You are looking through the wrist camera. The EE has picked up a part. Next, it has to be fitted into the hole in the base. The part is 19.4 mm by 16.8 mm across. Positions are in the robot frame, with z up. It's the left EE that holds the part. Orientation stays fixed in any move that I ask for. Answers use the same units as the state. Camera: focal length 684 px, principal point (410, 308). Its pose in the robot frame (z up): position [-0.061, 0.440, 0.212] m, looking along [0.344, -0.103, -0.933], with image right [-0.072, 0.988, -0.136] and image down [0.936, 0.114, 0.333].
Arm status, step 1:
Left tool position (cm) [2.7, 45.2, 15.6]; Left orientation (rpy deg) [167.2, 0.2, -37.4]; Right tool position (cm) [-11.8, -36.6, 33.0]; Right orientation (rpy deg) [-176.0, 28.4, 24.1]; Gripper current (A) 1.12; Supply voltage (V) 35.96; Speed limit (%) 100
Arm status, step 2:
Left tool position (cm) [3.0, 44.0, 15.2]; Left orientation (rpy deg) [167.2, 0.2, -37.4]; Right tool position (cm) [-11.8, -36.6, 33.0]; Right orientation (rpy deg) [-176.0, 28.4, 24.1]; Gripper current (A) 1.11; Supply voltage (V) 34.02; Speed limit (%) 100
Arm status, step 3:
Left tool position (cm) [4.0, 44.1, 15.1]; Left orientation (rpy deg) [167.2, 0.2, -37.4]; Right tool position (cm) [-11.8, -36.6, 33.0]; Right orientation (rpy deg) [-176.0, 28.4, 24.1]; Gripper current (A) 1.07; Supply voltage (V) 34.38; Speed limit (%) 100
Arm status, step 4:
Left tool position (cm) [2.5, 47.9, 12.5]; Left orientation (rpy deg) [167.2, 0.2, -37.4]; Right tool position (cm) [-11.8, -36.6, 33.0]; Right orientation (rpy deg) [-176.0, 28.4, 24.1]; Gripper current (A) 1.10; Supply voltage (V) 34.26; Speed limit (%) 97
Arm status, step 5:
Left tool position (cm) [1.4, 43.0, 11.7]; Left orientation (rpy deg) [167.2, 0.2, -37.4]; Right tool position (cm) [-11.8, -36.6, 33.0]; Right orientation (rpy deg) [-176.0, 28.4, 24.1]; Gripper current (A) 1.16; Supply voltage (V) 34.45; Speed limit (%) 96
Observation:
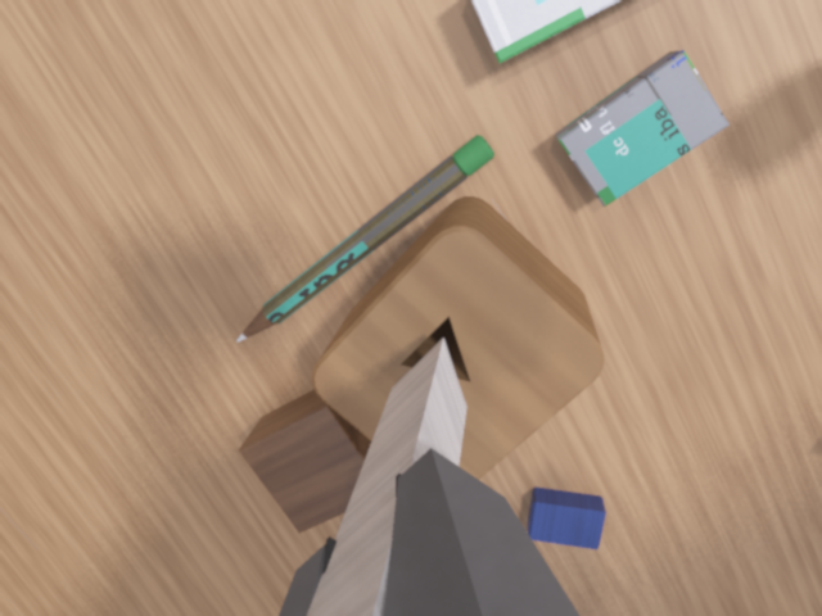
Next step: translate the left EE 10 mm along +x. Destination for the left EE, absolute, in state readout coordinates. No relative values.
[2.4, 43.0, 11.7]
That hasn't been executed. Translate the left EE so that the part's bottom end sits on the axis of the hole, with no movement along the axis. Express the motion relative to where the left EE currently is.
[0.0, 0.0, 0.0]
